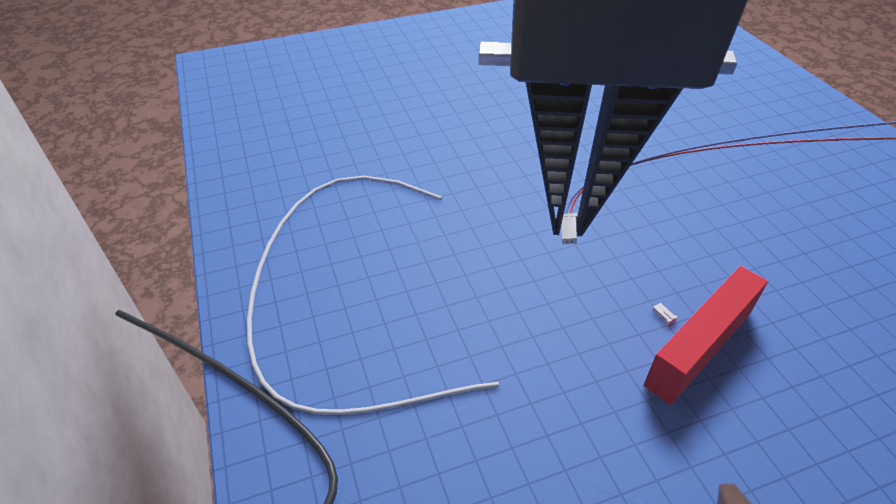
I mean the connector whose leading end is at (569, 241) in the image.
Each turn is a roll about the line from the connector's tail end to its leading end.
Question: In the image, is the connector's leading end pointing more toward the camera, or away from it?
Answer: Toward
